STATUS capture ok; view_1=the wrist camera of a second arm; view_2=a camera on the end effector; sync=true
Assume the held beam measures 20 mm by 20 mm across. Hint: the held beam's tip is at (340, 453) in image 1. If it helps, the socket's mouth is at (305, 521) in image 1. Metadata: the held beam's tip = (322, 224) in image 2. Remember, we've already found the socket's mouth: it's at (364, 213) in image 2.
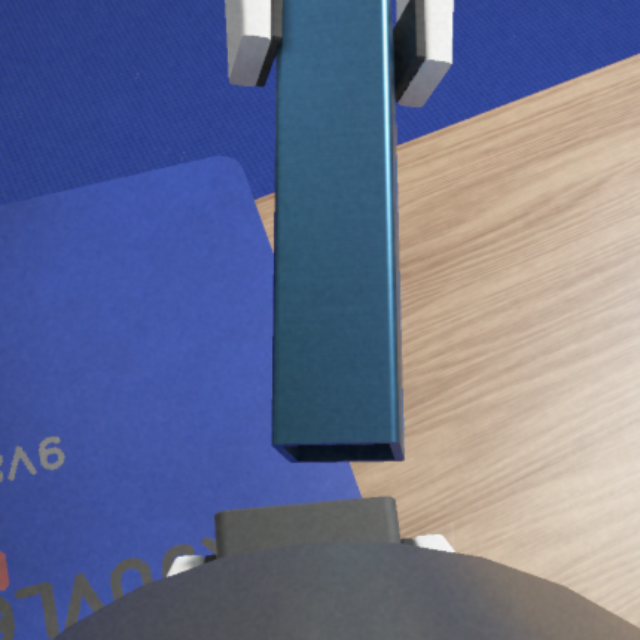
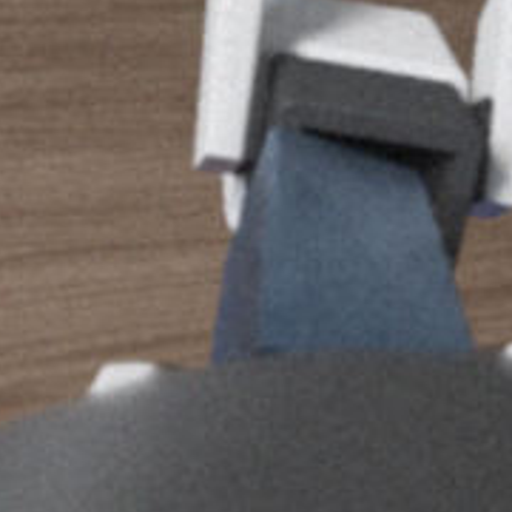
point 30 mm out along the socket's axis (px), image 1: (290, 350)
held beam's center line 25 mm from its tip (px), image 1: (339, 308)
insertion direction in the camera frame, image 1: [0.08, 0.93, -0.36]
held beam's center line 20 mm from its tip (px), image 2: (325, 270)
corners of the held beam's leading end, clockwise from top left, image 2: (271, 122), (426, 175), (372, 324), (220, 272)
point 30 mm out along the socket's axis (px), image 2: (393, 314)
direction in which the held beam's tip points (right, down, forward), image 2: [0.04, -0.13, 0.99]
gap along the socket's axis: 10.4 mm
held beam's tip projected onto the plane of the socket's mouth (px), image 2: (315, 193)
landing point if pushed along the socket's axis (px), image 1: (347, 515)
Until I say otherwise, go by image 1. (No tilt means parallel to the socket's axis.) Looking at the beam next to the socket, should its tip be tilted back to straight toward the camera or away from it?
Its tip should be tilted back toward the camera.
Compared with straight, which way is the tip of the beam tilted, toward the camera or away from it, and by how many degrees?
Away from the camera, 7°
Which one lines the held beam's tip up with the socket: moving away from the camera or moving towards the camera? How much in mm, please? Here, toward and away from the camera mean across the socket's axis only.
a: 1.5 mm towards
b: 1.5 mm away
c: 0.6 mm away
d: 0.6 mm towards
b
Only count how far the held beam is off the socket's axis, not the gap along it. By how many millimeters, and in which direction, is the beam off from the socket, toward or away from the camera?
1.5 mm toward the camera
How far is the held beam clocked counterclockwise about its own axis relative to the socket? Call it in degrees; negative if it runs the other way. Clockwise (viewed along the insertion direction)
-8
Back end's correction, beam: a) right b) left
b
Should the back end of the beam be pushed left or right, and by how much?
Left, 6°
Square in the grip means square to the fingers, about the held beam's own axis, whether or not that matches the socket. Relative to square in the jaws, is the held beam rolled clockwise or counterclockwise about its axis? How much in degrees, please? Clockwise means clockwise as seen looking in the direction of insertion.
22 degrees clockwise
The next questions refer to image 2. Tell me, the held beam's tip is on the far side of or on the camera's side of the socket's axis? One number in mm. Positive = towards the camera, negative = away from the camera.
4.3
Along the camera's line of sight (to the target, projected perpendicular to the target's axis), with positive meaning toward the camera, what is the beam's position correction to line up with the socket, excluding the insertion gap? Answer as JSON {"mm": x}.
{"mm": -4.3}
